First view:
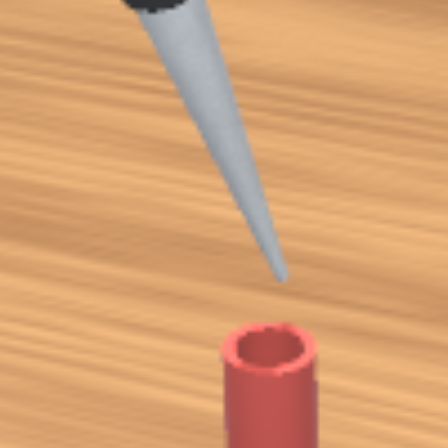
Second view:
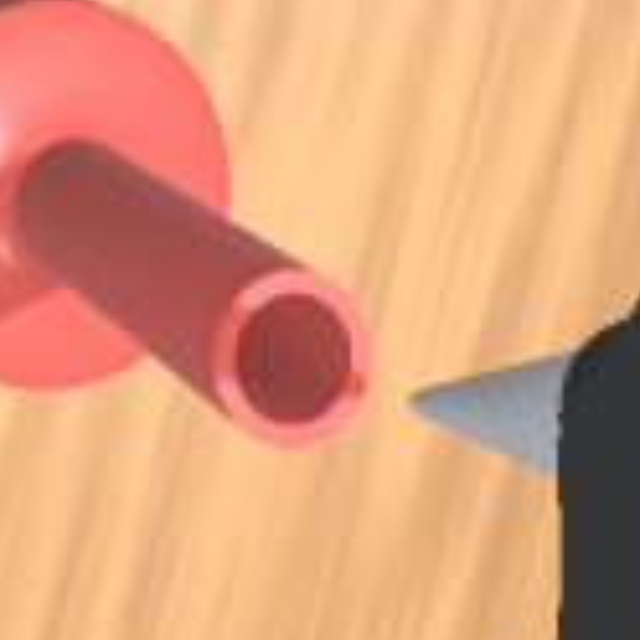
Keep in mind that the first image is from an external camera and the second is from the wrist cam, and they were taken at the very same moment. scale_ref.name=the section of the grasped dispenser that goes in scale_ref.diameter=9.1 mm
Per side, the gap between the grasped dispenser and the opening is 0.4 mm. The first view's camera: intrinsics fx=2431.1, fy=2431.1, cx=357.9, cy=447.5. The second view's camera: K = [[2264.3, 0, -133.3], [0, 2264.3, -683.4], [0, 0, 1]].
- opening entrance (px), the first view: (269,347)
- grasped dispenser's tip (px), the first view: (282,277)
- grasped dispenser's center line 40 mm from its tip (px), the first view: (194,60)
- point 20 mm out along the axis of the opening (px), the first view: (267,224)
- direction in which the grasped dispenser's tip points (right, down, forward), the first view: [0.26, 0.64, 0.72]
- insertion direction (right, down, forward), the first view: [-0.01, 0.81, 0.59]
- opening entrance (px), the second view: (293,359)
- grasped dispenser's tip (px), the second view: (420,402)
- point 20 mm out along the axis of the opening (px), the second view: (412,442)
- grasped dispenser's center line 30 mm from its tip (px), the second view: (536,414)
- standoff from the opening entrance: 7.1 mm
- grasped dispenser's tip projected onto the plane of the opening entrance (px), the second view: (378,375)
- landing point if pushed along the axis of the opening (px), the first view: (283,319)

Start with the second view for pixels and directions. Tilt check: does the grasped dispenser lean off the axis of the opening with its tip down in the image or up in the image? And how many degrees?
down, 15°

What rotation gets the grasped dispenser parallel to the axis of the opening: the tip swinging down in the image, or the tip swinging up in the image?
up

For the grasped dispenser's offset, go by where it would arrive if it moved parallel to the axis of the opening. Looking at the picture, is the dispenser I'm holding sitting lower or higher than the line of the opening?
lower

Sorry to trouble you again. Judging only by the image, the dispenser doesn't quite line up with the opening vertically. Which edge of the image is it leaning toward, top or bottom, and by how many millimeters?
Bottom, 1.7 mm

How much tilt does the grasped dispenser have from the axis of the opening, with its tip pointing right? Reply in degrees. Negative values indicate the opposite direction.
12

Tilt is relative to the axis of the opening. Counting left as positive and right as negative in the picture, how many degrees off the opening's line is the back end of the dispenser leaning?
12°

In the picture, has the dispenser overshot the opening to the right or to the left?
It has overshot to the right.

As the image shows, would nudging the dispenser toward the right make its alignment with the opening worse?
Yes
